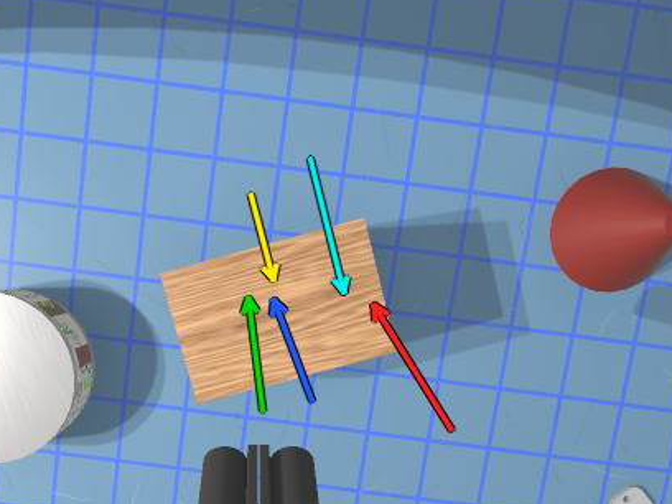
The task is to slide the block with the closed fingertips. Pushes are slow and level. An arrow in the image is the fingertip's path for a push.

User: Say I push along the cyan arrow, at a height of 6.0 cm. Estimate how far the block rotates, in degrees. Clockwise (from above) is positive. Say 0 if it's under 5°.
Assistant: 35
